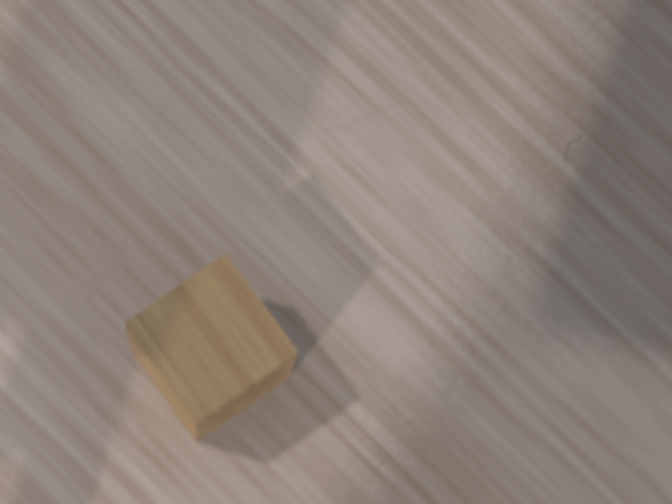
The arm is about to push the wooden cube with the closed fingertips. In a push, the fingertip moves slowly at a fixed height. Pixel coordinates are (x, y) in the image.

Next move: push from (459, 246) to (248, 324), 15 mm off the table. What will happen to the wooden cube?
It slides along with almost no turn.
